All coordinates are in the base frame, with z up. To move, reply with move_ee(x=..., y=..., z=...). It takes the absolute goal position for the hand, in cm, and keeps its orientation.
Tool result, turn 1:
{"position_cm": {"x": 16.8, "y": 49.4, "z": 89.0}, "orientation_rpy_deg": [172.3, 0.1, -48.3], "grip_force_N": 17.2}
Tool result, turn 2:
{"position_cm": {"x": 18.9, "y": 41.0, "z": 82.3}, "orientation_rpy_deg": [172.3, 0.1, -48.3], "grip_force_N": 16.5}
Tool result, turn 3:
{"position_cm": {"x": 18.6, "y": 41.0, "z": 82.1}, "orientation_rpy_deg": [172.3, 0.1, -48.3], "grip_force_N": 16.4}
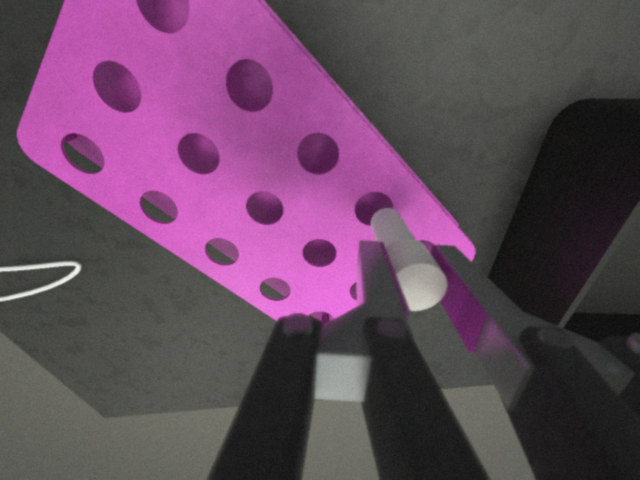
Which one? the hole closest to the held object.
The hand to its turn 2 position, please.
move_ee(x=18.9, y=41.0, z=82.3)
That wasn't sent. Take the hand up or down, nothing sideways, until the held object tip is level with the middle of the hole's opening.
move_ee(x=18.6, y=41.0, z=81.7)
